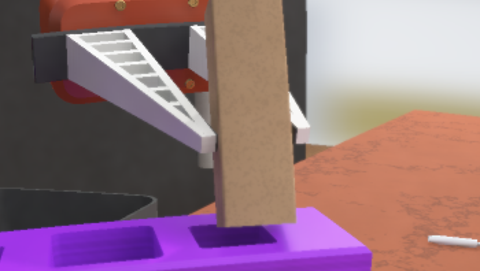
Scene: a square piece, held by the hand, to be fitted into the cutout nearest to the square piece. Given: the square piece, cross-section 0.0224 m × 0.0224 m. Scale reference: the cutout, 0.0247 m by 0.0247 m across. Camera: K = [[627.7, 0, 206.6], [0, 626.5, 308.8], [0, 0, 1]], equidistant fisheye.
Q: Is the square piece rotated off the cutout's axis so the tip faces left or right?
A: right
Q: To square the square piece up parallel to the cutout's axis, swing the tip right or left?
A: left
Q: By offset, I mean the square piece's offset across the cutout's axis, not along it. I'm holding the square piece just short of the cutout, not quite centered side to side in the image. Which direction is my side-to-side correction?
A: Leftward.
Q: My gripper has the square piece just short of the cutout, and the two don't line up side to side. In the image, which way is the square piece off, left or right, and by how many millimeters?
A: Right, 8 mm
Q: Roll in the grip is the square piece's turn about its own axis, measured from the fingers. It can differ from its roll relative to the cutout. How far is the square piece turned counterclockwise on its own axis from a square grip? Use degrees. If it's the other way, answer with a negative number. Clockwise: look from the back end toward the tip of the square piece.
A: -13
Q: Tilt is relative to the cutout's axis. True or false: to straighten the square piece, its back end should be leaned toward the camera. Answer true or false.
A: true
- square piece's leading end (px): (255, 225)
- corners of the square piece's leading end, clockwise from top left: (216, 226), (282, 223), (297, 223), (224, 227)
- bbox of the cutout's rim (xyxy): [187, 221, 279, 249]
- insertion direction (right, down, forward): [0.02, 0.91, 0.41]
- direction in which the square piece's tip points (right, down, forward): [0.06, 0.99, 0.14]
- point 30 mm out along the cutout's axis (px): (230, 142)
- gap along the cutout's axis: 3 mm
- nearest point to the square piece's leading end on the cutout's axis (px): (231, 223)
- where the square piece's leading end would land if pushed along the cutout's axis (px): (255, 235)
